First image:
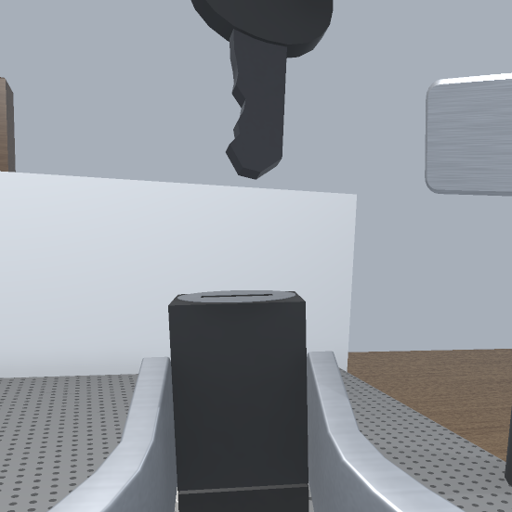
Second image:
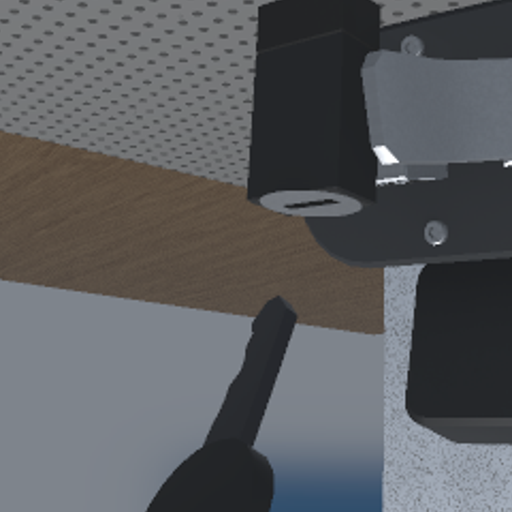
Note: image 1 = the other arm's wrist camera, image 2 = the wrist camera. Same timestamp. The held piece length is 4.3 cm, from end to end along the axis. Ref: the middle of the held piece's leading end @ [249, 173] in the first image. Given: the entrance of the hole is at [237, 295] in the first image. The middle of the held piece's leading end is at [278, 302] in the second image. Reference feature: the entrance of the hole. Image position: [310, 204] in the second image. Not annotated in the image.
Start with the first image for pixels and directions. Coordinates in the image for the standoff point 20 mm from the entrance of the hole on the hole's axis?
[231, 122]
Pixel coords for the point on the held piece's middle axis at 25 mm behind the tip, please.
[259, 25]
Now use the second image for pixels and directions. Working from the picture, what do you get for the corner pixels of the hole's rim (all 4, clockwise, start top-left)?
[281, 205], [331, 198], [341, 202], [291, 209]
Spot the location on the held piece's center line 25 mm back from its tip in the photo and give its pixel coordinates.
[216, 474]
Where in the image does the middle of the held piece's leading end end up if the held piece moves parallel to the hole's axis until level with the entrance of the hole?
[285, 187]
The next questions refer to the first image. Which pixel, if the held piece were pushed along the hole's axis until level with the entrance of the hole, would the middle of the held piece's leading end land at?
[252, 289]
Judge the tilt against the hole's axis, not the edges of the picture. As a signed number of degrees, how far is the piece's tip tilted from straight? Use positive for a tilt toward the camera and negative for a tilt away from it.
+29.0°
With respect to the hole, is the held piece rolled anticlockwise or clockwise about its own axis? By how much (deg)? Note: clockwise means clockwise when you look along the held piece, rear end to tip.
anticlockwise, 16.6 degrees
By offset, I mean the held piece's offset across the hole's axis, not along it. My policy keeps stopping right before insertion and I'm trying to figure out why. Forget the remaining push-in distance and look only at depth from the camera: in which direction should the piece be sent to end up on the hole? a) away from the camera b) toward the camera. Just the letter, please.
b
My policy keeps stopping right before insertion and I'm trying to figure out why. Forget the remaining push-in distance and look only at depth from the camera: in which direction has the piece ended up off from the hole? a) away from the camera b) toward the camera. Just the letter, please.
a
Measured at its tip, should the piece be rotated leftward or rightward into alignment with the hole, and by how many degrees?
Rightward, 4.9°
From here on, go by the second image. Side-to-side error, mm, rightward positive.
-3.5 mm
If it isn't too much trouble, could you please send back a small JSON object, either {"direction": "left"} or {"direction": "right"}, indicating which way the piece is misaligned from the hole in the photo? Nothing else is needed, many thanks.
{"direction": "left"}
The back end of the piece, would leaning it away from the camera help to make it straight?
Yes
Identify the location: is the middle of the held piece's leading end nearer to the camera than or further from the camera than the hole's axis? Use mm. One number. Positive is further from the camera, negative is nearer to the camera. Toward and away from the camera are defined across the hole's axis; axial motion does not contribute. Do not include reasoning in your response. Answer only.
-7.9
